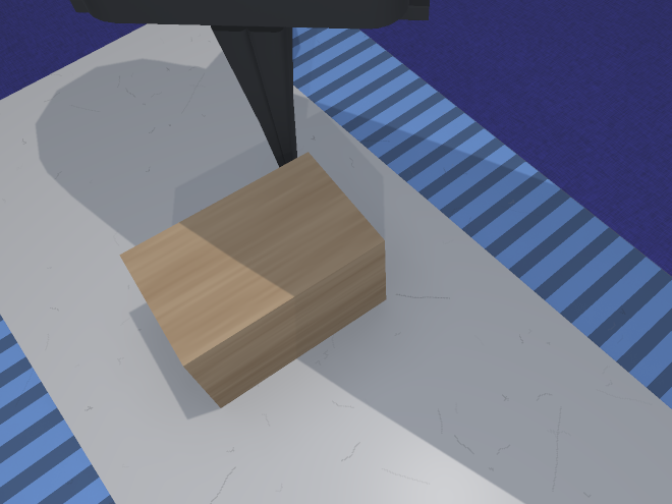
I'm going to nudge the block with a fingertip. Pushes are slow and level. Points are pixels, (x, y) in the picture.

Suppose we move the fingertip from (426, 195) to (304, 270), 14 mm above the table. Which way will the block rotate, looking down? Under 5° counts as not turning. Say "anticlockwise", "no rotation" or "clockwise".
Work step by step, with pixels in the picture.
In the picture, it goes mostly left.
The center of mass is at (264, 279). Projected to the push's height, it's at (270, 292).
The push's line passes through the center of mass.
Pushing left, through the center of mass, slides it with almost no turn.
Answer: no rotation
